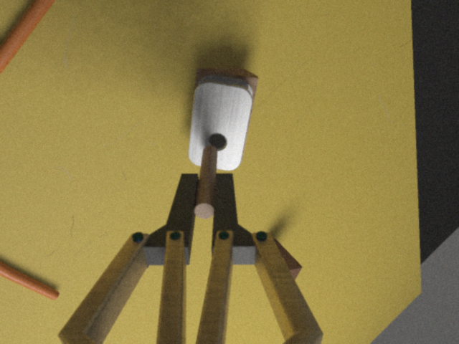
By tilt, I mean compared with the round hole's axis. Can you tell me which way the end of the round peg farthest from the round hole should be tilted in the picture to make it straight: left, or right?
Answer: Left
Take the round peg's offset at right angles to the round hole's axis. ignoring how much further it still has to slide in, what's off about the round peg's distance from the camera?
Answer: it's too far
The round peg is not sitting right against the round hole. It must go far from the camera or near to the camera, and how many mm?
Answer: Near to the camera, by 5.9 mm.
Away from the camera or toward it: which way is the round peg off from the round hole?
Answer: away
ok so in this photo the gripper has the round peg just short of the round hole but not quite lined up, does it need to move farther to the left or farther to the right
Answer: farther to the right
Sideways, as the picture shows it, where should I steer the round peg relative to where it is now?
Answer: Further right
